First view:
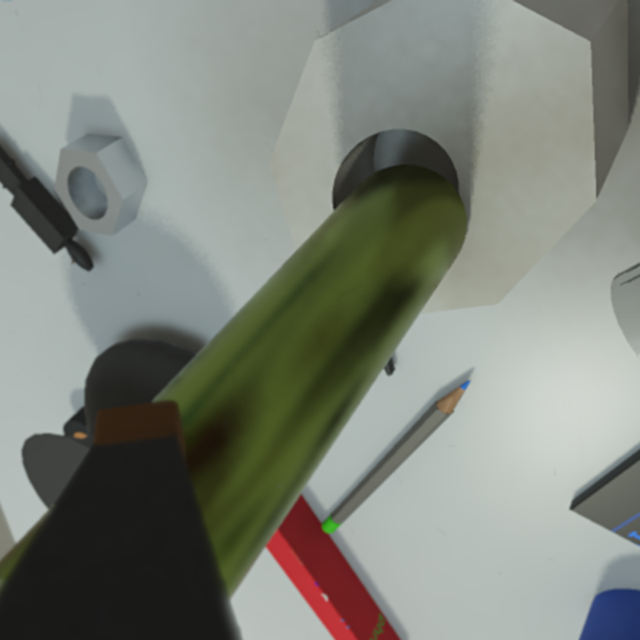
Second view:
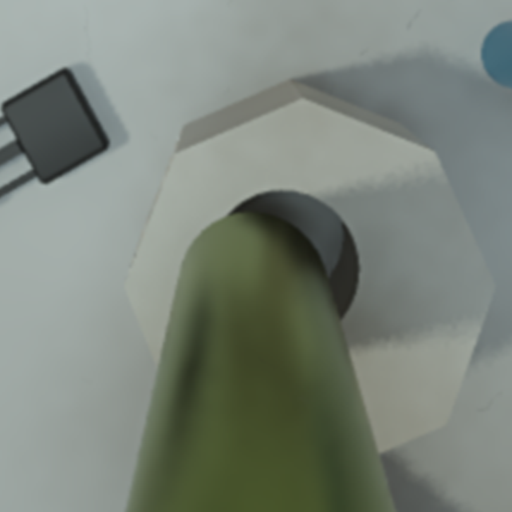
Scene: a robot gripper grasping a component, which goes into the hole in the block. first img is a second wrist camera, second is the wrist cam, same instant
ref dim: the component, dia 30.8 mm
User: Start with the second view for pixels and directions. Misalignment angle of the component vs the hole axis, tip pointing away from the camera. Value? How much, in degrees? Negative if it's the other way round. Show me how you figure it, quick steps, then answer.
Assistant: Tip at (252, 289)
50 mm back along its center line: (255, 384)
If it were straight, that would be at (262, 386)
The difference has a component of 2.7 px toward the camera
At about 6.77 px/mm, that's 2.7 / 6.77 = 0.4 mm
Its tail end leans asin(0.4 / 50) = 0° that way
So: 0
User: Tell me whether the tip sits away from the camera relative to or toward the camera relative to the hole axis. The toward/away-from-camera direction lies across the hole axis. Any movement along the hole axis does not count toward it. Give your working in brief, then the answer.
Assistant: The second view: tip at (252, 289), hole at (283, 266)
The first view: tip at (400, 229), hole at (391, 198)
Let g be the gap along the axis, d the offset away from the second view's camera, and s the offset to the right in the second view
s ≈ -6.9 mm
In the second view it looks 3.0 mm out along the axis: 0.27 g + 0.96 d + 0.06 s = 3.0
In the first view it looks 3.6 mm out along the axis: 0.46 g - 0.58 d - 0.67 s = 3.6
Solving: g = 1.7 mm, d = 3.1 mm
So: Away
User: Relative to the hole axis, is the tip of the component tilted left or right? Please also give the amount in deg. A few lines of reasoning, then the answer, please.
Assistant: Tip at (252, 289)
50 mm back along its center line: (255, 384)
If it were straight, that would be at (262, 386)
The difference has a component of 6.0 px left
At about 6.46 px/mm, that's 6.0 / 6.46 = 0.9 mm
Its tail end leans asin(0.9 / 50) = 1° that way, so its tip points right
So: 1° right
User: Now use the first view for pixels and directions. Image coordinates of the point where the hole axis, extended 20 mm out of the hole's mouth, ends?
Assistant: (360, 234)
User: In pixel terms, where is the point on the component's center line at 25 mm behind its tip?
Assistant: (360, 279)
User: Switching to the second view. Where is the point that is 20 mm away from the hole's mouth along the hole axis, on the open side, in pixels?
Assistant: (289, 297)
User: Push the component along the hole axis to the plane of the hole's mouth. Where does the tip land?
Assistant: (252, 287)
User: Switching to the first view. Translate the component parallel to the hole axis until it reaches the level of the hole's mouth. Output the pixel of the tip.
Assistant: (402, 227)
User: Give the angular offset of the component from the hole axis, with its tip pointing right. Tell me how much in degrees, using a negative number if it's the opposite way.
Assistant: 0
